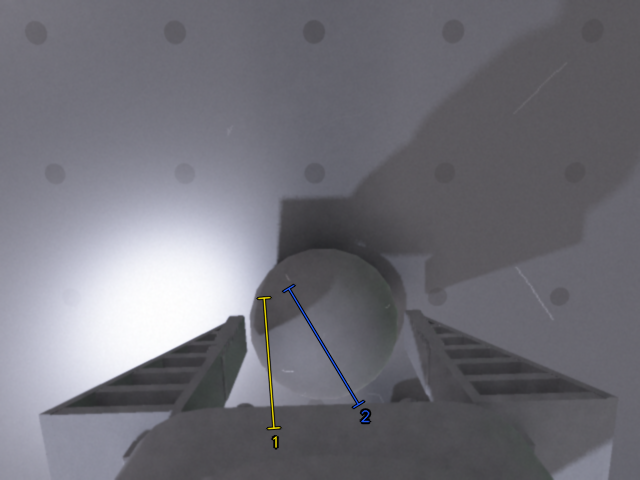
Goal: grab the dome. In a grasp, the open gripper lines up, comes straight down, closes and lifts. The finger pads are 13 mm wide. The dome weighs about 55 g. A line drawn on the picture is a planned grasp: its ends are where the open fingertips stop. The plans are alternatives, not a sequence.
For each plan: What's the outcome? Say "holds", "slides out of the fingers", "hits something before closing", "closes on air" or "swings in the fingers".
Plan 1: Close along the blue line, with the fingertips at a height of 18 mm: hits something before closing
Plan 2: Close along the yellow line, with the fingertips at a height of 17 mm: hits something before closing
